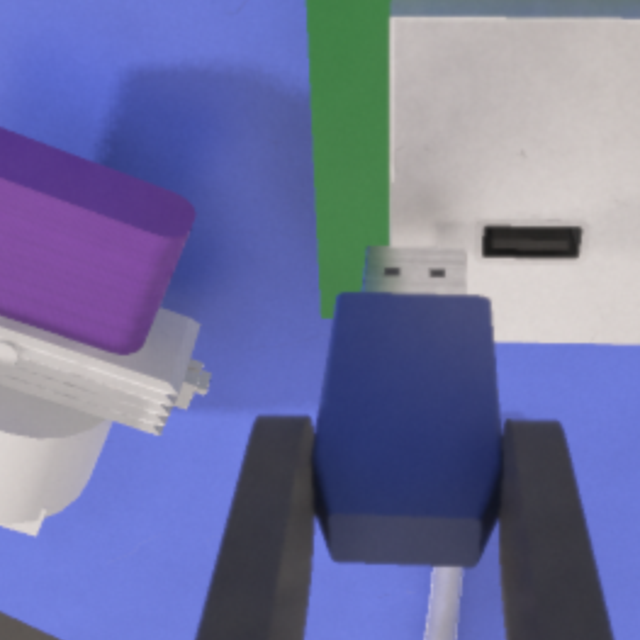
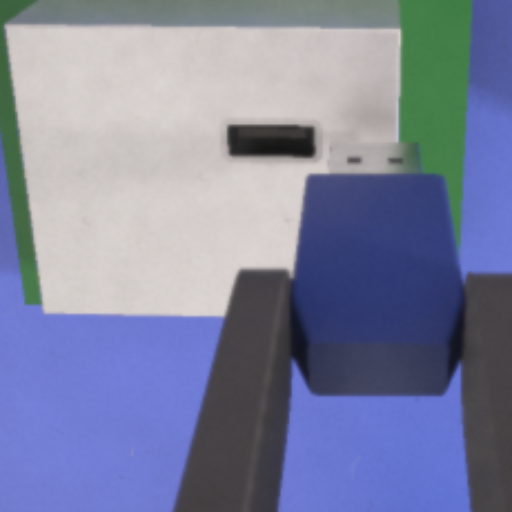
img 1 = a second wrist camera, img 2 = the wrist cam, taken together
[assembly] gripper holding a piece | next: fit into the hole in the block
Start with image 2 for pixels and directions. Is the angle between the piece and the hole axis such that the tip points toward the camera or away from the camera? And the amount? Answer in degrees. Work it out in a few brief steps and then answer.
Tip at [374, 156]
30 mm back along its center line: [376, 287]
If it were straight, that would be at [371, 279]
The difference has a component of 7.1 px away from the camera
At about 8.26 px/mm, that's 7.1 / 8.26 = 0.9 mm
Its tail end leans asin(0.9 / 30) = 2° that way, so its tip points toward the camera
Answer: Toward, 2°

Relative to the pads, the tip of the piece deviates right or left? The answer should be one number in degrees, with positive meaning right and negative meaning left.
-1

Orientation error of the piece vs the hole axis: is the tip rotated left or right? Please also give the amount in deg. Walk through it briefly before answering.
Tip at [374, 156]
30 mm back along its center line: [376, 287]
If it were straight, that would be at [371, 279]
The difference has a component of 7.0 px right
At about 9.55 px/mm, that's 7.0 / 9.55 = 0.7 mm
Its tail end leans asin(0.7 / 30) = 1° that way, so its tip points left
Answer: Left, 1°

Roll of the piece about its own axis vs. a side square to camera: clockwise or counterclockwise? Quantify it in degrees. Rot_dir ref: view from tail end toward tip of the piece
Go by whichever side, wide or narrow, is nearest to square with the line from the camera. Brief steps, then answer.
Across its tip, its midline runs from [330, 155] to [418, 156]
Square to the camera, that would run from [330, 156] to [418, 155]
So it's rolled about 2° clockwise
Answer: Clockwise, 2°
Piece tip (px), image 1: [415, 261]
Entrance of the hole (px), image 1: [531, 242]
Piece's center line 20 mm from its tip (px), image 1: [411, 367]
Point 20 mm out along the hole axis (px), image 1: [549, 346]
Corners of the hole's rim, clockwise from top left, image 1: [483, 225], [583, 226], [579, 259], [481, 257]
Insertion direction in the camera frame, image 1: [0.02, -0.52, 0.85]
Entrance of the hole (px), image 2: [271, 140]
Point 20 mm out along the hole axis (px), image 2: [251, 209]
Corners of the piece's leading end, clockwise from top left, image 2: [330, 140], [418, 141], [417, 171], [330, 170]
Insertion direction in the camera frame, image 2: [0.02, -0.33, 0.94]
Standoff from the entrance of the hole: 4.5 mm
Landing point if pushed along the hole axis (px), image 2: [374, 142]
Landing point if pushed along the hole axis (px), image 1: [415, 240]
